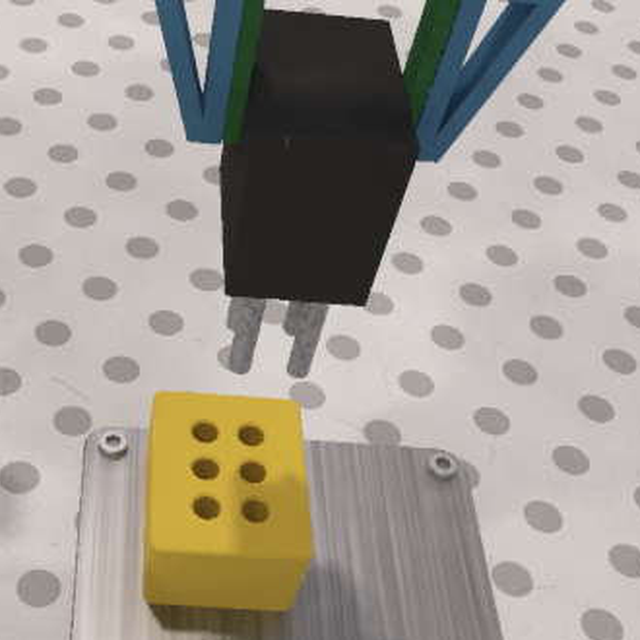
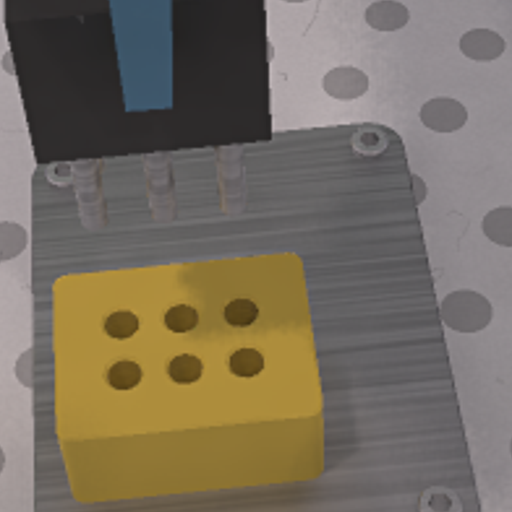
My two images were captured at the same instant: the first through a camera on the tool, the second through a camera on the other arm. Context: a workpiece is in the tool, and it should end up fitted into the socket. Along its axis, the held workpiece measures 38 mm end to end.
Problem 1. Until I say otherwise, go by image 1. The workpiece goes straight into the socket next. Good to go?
Yes. It's lined up and straight, so push it straight in.
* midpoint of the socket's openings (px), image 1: [230, 469]
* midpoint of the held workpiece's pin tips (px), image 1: [265, 326]
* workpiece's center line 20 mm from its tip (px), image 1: [294, 207]
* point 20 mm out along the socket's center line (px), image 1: [250, 387]
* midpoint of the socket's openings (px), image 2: [183, 341]
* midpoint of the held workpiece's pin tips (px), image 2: [162, 186]
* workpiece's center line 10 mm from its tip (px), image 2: [154, 130]
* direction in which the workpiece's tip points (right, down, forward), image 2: [0.05, 0.65, 0.76]
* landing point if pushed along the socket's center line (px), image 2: [182, 341]
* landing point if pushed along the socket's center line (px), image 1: [229, 468]
